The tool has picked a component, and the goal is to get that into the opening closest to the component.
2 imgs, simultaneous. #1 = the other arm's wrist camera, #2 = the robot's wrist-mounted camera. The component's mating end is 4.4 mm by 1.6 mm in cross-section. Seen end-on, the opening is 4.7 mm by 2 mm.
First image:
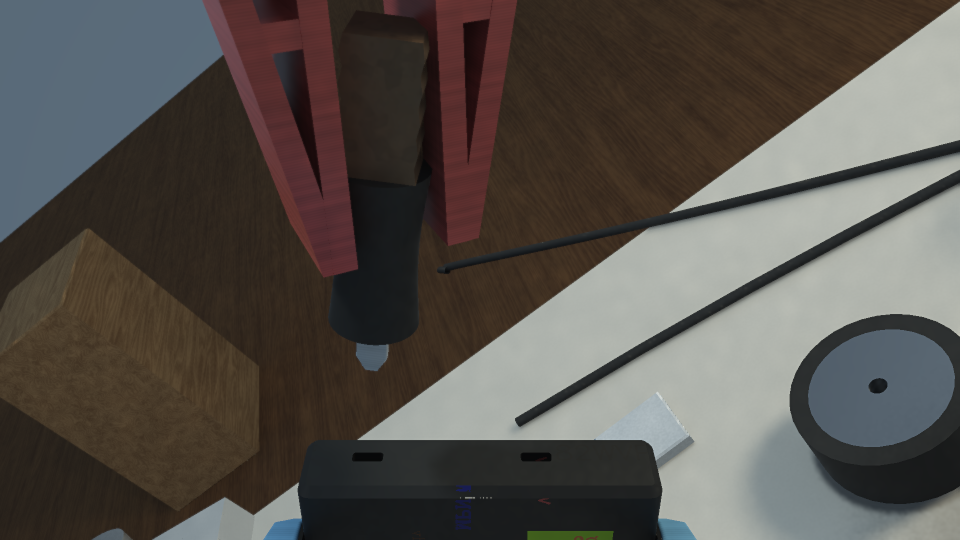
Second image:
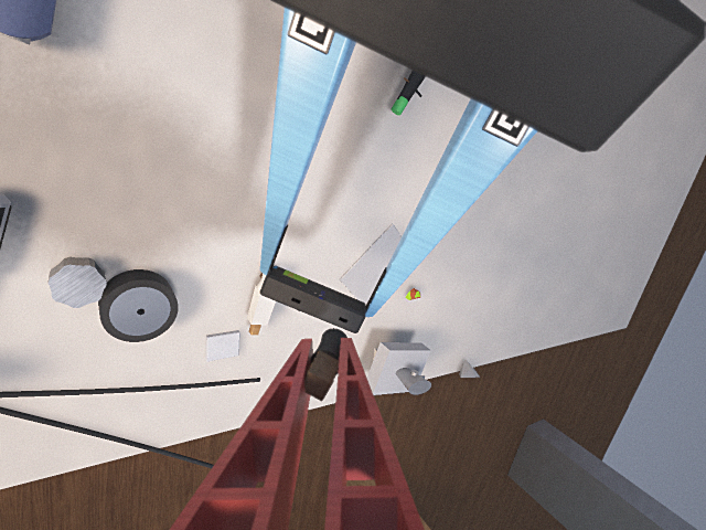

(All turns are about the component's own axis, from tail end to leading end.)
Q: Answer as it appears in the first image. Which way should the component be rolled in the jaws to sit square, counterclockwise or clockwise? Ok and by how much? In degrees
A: counterclockwise, 29°
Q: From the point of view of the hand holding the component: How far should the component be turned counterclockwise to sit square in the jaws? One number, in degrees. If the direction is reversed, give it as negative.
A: 29
